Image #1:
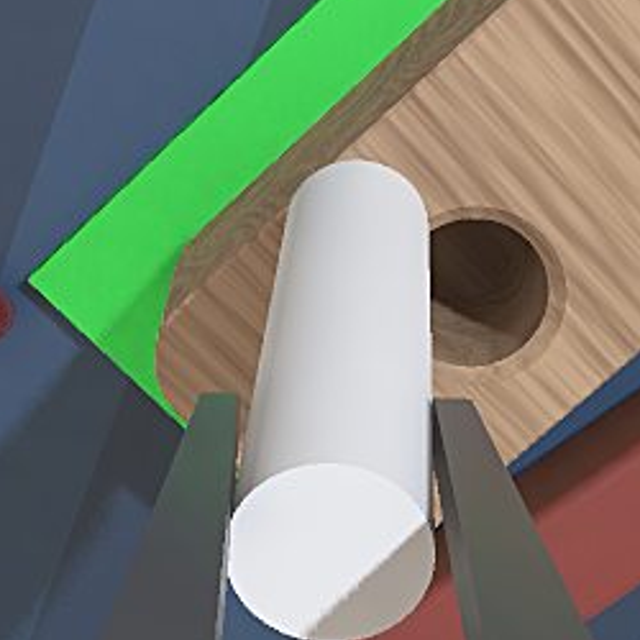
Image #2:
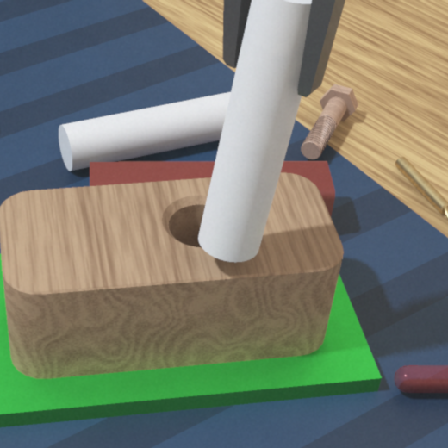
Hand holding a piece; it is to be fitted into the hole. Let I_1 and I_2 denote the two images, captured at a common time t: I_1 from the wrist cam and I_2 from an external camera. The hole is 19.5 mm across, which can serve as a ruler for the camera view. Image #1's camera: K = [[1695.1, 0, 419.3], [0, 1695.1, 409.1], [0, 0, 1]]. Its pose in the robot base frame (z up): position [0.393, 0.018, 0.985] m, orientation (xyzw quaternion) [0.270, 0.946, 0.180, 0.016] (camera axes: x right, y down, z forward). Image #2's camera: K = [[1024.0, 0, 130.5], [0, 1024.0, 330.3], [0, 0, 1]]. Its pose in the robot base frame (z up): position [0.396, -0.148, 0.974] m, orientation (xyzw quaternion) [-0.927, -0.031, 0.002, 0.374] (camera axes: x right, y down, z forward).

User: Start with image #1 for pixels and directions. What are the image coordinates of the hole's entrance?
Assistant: [473, 298]

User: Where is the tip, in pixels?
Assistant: [357, 228]

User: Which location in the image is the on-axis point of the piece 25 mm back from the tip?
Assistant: [350, 313]

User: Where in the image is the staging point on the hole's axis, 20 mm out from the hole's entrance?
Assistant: [490, 348]

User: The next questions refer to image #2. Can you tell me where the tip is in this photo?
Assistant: [228, 242]

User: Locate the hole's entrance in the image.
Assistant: [202, 220]

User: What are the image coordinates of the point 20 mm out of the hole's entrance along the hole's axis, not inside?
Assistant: [207, 164]

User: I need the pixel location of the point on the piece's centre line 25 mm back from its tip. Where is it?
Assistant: [248, 165]

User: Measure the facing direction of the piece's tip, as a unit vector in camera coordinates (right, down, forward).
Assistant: [-0.13, 0.73, 0.67]

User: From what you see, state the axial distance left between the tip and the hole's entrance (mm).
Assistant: 7.0

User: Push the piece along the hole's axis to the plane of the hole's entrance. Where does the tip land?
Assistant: [226, 261]

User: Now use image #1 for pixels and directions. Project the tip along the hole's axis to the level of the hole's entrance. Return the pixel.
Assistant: [355, 213]

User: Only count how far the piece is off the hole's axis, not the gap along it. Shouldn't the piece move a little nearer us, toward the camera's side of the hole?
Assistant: No

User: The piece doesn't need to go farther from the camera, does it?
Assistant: Yes, it does.

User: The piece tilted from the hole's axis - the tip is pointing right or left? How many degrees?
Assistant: 5 degrees right

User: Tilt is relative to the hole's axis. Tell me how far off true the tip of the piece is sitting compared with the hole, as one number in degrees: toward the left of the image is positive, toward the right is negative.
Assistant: -5°

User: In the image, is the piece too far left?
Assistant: Yes

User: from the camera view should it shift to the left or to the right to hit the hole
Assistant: to the right

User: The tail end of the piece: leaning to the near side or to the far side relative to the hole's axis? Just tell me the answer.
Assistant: far side

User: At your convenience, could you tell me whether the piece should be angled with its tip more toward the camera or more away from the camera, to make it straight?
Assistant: Away

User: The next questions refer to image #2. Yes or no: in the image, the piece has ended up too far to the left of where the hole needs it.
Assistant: No

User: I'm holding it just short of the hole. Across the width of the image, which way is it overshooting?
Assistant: To the right.
